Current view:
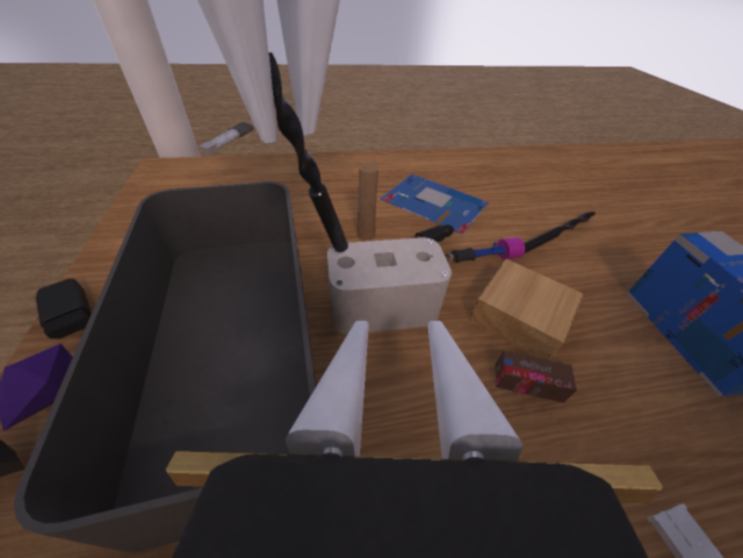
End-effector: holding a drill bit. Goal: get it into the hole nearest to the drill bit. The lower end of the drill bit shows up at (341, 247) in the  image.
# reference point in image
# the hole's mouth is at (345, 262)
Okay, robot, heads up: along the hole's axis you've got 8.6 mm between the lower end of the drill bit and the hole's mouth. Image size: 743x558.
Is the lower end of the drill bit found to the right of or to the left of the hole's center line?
left
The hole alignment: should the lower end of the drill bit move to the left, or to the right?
right
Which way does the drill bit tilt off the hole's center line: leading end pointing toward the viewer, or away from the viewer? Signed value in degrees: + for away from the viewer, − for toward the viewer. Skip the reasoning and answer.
+11
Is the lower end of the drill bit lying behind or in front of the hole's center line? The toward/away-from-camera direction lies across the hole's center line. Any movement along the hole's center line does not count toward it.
behind
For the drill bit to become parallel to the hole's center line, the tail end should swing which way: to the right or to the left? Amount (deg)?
right, 14°
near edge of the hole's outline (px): (346, 268)
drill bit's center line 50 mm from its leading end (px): (314, 184)
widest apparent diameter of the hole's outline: 18 px
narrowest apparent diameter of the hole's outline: 12 px
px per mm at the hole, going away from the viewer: 1.1
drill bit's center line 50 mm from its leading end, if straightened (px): (339, 170)
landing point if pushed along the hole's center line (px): (341, 257)
